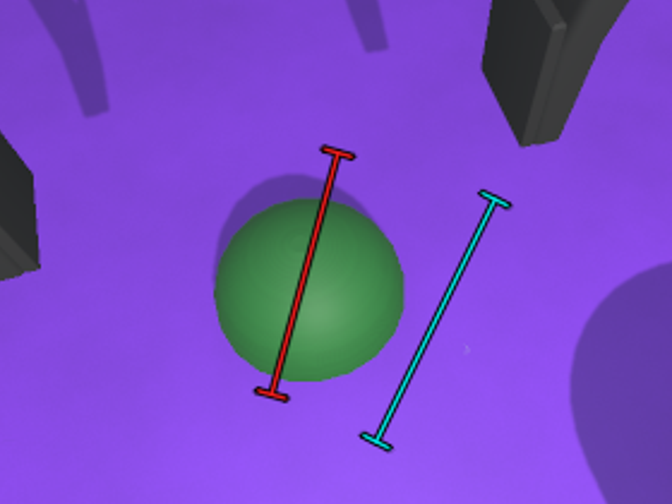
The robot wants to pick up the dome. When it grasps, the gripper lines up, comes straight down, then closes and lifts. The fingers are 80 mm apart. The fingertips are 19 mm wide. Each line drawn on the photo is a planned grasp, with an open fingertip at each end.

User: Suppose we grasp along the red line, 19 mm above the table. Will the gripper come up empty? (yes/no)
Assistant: yes
